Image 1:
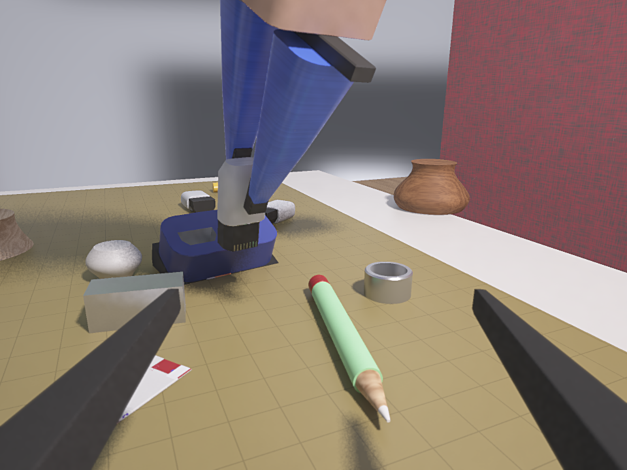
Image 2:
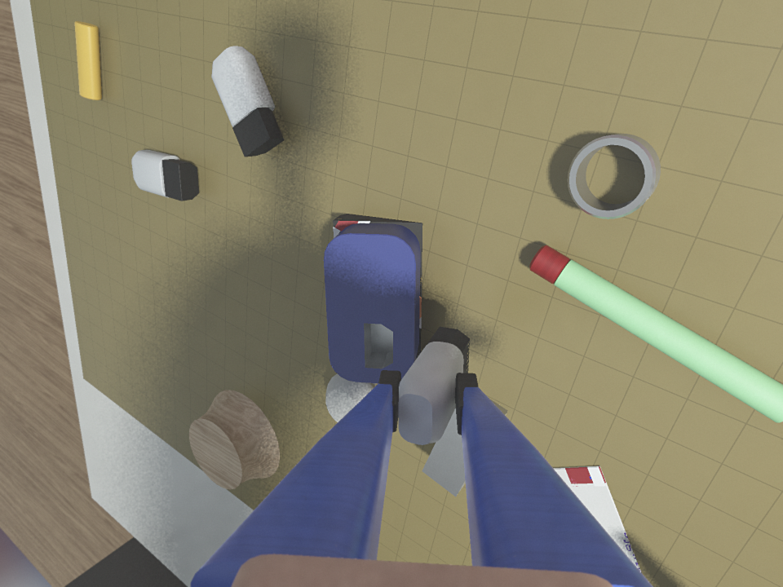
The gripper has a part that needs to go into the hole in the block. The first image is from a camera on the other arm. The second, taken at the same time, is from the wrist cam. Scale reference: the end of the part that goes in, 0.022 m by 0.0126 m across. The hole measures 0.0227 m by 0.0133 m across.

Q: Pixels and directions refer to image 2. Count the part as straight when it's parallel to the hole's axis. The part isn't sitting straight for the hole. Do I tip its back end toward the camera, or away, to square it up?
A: Toward

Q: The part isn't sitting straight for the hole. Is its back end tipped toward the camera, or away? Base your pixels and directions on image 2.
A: Away

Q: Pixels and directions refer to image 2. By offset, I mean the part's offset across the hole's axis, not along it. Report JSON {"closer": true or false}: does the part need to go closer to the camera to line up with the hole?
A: {"closer": false}

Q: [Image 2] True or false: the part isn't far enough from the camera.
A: True

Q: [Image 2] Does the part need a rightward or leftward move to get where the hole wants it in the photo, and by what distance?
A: Leftward, 32 mm

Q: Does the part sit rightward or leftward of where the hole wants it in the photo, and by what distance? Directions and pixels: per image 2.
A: Rightward, 32 mm

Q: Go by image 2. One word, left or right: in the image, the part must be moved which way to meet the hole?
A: left

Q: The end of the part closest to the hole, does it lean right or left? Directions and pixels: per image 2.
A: It leans right.
